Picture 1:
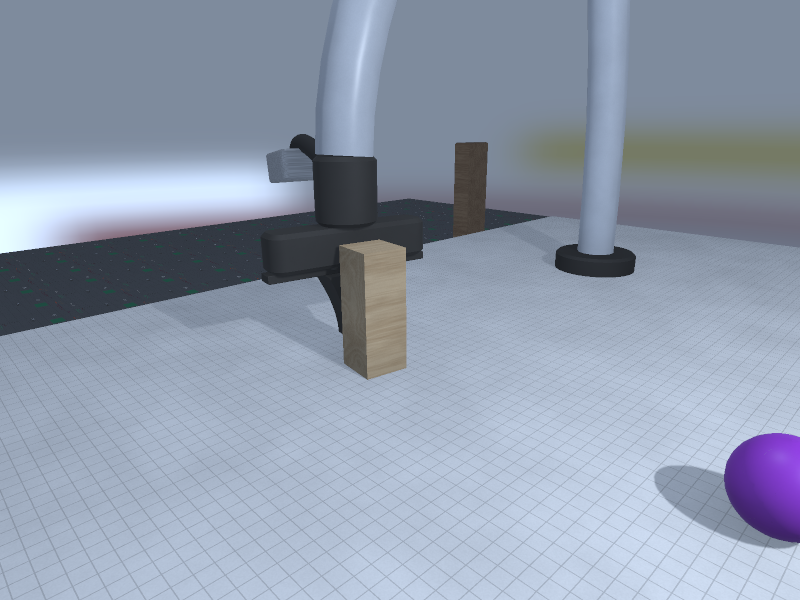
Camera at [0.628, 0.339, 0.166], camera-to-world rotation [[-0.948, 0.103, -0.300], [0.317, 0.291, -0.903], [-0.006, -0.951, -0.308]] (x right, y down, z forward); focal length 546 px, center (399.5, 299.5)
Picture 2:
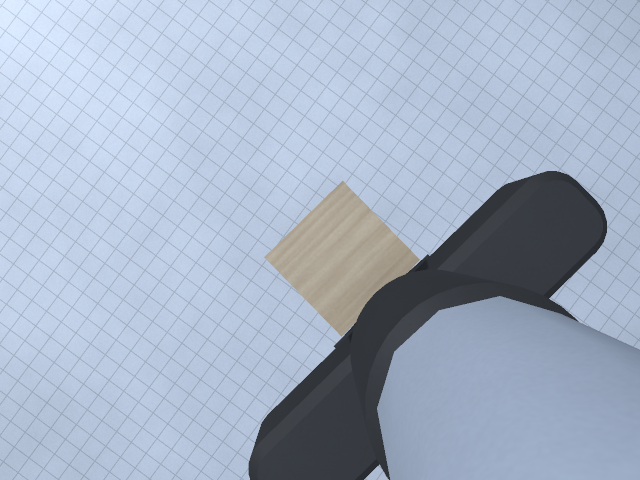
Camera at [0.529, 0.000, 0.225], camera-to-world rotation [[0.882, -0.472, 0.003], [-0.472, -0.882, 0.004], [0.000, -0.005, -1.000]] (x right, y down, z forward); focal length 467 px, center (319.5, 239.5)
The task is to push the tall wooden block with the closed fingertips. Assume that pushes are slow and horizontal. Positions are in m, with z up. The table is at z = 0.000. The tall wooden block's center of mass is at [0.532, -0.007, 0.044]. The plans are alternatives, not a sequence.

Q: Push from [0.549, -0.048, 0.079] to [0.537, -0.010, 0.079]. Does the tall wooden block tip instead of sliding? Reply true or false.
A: true

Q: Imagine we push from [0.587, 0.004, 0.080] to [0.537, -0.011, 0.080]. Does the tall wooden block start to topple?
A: Yes

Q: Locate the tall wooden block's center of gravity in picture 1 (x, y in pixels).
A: [373, 308]
